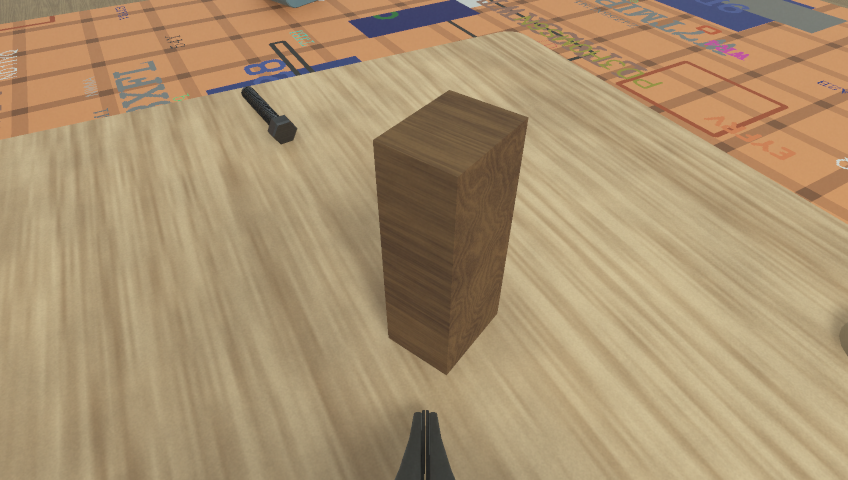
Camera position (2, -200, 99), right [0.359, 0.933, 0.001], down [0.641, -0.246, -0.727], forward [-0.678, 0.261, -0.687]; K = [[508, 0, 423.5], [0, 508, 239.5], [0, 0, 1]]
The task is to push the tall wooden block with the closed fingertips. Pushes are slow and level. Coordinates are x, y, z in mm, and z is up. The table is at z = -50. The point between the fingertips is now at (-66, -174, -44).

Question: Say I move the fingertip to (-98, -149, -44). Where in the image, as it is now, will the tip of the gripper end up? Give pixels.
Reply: (457, 316)

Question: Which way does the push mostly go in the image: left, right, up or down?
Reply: up

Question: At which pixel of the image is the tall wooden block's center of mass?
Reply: (447, 244)

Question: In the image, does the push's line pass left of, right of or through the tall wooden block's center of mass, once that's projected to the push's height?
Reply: Right of it

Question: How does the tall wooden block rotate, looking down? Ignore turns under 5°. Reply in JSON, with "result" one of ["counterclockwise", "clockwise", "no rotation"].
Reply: {"result": "counterclockwise"}

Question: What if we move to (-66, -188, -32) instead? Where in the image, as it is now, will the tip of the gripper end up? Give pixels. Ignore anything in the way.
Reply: (376, 418)
